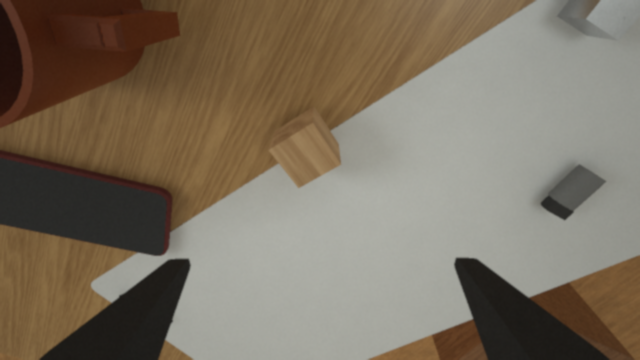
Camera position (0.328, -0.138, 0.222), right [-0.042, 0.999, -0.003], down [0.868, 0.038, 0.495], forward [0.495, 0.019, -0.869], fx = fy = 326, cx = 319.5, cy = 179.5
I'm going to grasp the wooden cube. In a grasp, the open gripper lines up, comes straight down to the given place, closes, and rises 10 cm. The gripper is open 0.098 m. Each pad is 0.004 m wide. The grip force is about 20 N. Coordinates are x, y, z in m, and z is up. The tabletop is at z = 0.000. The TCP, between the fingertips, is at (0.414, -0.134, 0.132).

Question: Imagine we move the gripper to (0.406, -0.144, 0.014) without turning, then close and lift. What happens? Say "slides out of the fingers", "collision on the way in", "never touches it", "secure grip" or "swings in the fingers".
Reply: slides out of the fingers

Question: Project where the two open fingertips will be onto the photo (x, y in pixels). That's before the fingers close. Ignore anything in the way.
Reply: (234, 127) and (380, 126)

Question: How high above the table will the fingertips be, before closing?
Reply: 0.014 m

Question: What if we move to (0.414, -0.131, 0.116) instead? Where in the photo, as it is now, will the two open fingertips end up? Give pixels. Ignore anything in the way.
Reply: (210, 233) and (447, 232)

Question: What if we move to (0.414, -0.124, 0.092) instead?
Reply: (239, 203) and (445, 202)

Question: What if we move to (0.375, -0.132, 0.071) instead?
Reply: (226, 108) and (434, 106)

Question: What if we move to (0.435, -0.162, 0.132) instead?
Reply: (128, 297) and (373, 297)

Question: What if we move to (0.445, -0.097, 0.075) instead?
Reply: (299, 233) and (470, 232)

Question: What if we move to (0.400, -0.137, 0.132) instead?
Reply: (176, 232) and (456, 231)

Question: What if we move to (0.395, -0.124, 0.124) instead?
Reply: (218, 208) and (489, 207)
